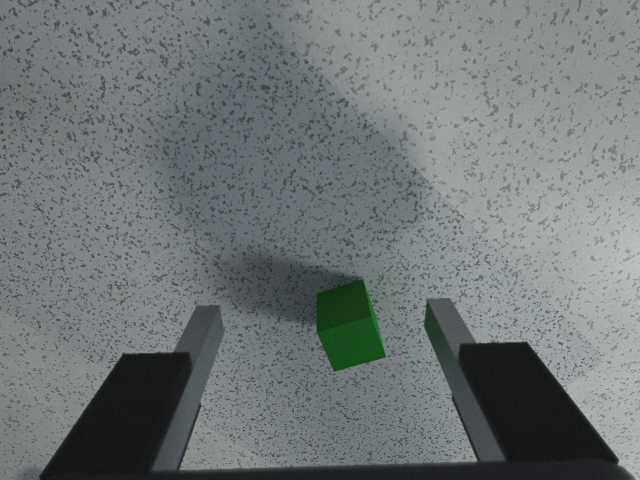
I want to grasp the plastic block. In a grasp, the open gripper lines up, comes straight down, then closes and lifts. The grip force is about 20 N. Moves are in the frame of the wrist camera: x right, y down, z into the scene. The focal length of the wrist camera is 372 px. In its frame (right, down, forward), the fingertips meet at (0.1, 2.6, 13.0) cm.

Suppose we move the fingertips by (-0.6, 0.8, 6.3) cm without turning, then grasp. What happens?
It's held firmly, and lifts cleanly.

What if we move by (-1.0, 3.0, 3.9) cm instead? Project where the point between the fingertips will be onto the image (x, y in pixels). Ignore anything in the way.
(300, 362)

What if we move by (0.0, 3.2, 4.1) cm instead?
(322, 365)
